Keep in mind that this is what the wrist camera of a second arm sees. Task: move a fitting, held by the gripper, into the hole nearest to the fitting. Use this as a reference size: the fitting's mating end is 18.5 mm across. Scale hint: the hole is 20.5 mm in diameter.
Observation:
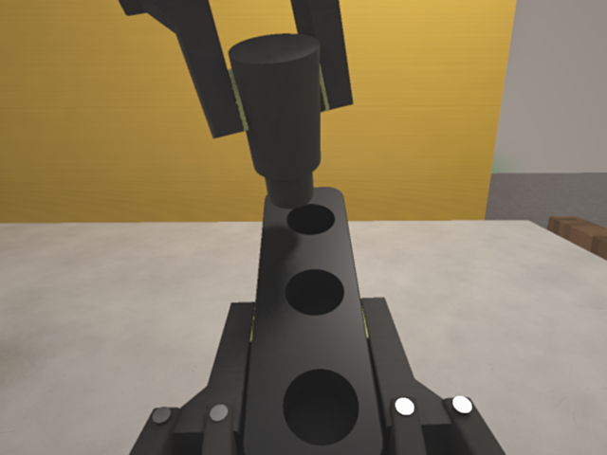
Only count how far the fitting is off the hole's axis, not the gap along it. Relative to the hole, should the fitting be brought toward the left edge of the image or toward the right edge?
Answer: It should be brought toward the right edge.
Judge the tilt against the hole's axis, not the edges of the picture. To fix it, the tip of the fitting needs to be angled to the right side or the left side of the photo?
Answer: It needs to be angled to the left side.
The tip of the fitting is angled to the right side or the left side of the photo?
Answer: It is angled to the right side.
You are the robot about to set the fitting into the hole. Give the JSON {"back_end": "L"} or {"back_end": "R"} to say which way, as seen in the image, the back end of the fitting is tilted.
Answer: {"back_end": "L"}
